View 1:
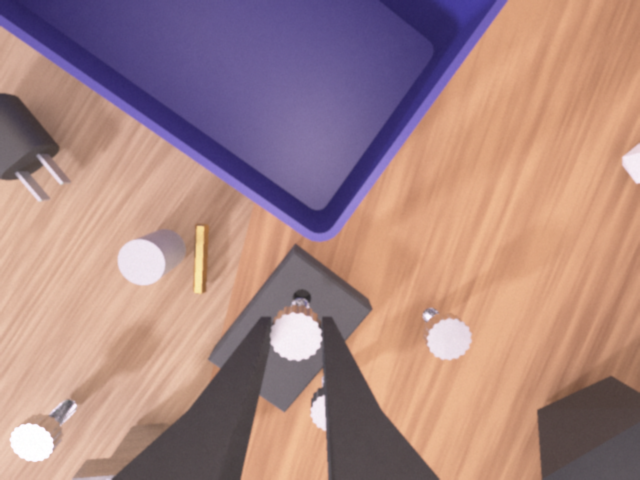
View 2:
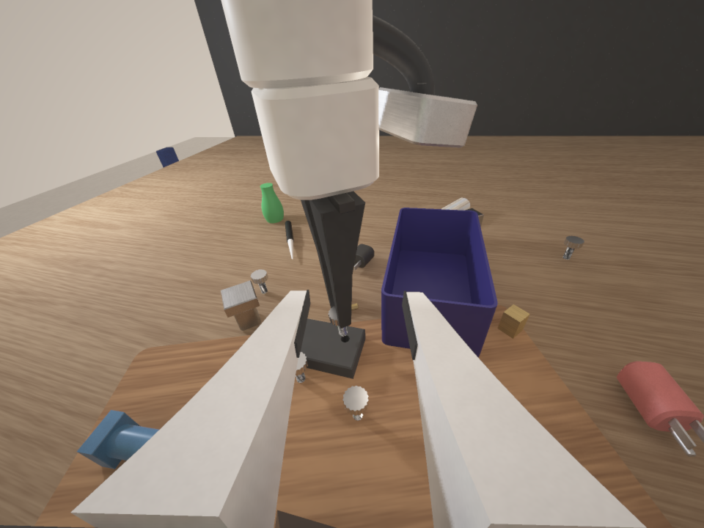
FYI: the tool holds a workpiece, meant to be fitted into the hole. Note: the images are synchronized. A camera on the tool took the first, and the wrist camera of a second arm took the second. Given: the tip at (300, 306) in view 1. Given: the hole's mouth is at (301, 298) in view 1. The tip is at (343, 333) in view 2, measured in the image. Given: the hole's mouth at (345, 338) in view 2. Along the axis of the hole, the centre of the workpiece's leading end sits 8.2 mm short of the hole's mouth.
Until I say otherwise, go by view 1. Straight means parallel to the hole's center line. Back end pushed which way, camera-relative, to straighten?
Toward the camera.

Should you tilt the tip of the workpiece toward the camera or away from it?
away

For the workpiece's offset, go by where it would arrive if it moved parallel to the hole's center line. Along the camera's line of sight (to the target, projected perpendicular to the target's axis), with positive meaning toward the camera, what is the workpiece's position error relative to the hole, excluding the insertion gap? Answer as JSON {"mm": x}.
{"mm": -0.8}

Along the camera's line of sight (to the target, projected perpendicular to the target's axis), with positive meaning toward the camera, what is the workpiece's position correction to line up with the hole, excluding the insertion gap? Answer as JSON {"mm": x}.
{"mm": 0.8}
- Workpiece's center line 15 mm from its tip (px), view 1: (298, 321)
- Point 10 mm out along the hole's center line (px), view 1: (301, 305)
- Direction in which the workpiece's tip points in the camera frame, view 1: [0.03, -0.25, 0.97]
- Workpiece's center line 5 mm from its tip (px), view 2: (342, 329)
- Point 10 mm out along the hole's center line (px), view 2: (344, 331)
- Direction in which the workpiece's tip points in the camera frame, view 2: [0.12, 0.79, 0.60]
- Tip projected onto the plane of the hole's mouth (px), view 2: (344, 338)
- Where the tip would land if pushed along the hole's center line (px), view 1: (300, 299)

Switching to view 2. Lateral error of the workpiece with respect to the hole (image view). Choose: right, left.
Left

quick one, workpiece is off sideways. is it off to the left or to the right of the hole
to the left
